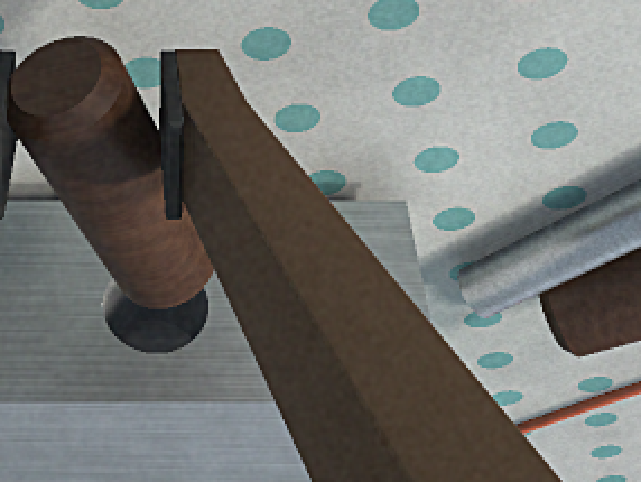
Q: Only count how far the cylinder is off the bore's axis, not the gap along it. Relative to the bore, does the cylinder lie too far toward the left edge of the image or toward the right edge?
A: It lies too far toward the right edge.

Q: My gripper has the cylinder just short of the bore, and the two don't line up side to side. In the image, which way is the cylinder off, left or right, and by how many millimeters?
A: Right, 1.8 mm

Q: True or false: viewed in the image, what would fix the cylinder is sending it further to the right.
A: False

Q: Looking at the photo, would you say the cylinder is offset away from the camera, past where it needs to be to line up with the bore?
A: No

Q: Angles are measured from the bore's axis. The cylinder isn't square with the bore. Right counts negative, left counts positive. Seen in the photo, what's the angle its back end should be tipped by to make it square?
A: -18.9°

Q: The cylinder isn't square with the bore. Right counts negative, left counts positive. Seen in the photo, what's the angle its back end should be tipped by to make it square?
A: -18.9°

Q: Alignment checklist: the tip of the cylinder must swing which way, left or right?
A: left

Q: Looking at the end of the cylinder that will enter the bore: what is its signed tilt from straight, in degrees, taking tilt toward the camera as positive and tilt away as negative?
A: -2.1°

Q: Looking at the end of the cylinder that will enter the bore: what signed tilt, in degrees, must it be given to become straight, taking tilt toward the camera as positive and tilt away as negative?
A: 2.1°
